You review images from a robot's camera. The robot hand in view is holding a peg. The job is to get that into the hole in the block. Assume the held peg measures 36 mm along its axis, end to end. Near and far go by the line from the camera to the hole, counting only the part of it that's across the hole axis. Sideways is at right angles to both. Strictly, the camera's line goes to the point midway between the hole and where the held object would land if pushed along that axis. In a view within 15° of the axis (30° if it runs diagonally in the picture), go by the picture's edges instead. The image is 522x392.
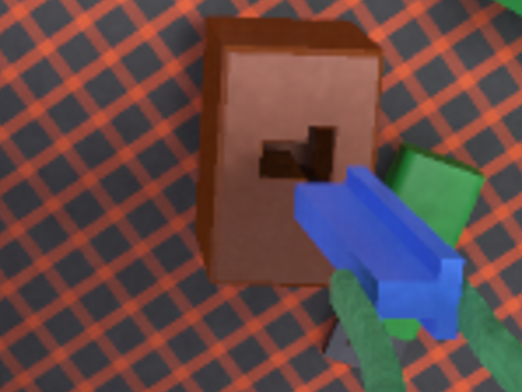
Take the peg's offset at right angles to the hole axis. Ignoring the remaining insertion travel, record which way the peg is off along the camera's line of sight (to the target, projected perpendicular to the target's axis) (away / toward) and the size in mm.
Toward, 1.3 mm

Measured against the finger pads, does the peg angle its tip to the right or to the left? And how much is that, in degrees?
6 degrees left

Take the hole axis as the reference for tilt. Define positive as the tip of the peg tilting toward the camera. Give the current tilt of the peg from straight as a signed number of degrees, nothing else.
3

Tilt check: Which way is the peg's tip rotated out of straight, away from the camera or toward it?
The tip is rotated 3° toward the camera.

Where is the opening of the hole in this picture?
(297, 161)

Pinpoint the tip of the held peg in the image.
(328, 199)

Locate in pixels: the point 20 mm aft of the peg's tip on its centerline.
(374, 251)

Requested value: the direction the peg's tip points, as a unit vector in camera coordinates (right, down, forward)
[-0.09, -0.17, 0.98]

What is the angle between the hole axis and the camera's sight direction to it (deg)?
21

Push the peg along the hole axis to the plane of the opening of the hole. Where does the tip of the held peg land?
(299, 151)

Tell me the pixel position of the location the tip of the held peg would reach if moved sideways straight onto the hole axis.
(326, 210)

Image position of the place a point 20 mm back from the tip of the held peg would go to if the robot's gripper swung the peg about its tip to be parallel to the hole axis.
(359, 251)

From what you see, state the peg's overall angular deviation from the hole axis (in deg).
6
